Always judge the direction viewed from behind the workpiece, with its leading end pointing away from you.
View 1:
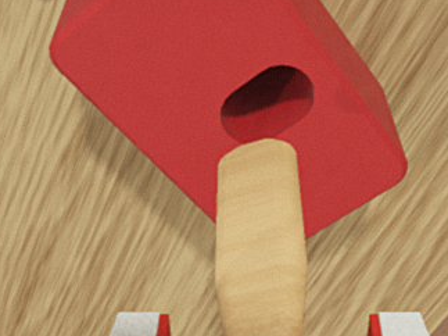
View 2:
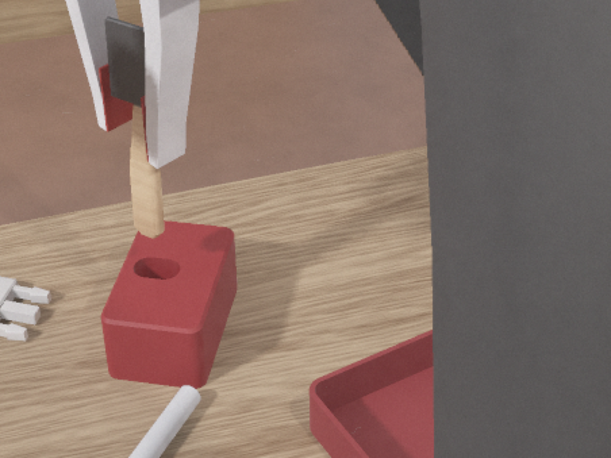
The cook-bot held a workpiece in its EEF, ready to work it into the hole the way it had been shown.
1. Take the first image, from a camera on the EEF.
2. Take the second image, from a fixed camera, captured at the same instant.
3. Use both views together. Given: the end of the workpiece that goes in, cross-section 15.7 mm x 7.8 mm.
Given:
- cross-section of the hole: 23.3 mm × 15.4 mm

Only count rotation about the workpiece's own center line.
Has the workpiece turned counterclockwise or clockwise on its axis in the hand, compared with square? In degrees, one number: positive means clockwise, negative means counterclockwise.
-17
